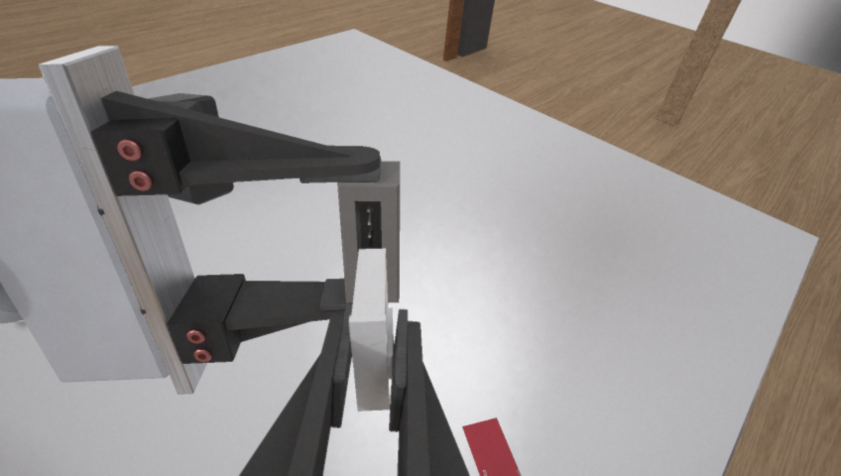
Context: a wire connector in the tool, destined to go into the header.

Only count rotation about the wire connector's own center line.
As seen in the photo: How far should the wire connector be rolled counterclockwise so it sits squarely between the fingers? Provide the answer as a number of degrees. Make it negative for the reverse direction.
-7
